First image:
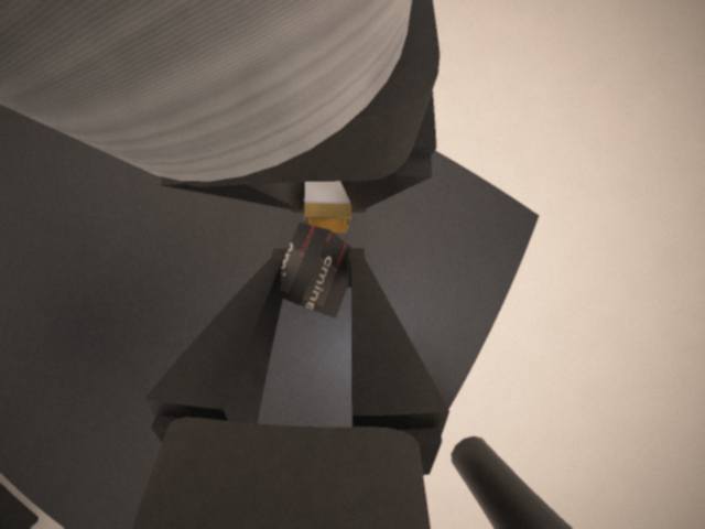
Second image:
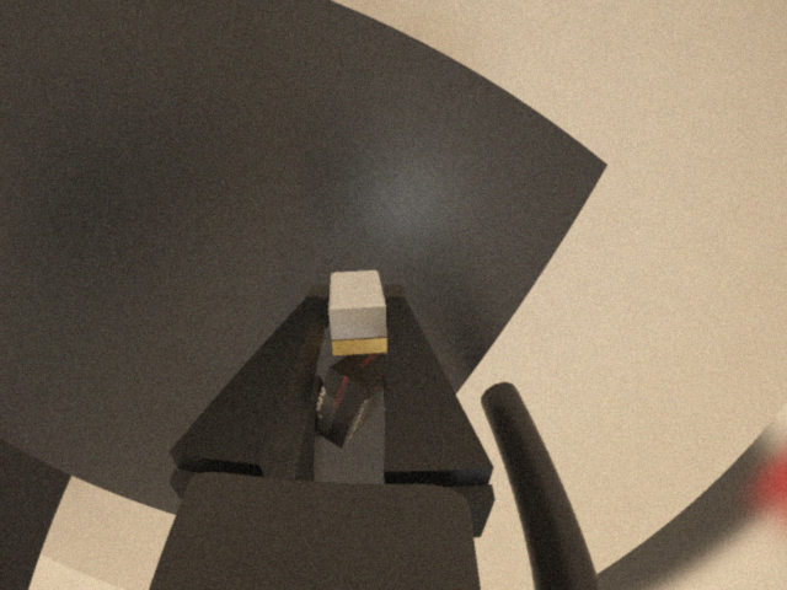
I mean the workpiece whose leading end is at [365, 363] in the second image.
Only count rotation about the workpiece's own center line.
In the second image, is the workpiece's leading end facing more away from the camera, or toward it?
Toward

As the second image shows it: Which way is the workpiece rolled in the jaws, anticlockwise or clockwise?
Clockwise

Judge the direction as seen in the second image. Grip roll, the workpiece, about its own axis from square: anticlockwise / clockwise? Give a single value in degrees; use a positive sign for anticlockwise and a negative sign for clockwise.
-26
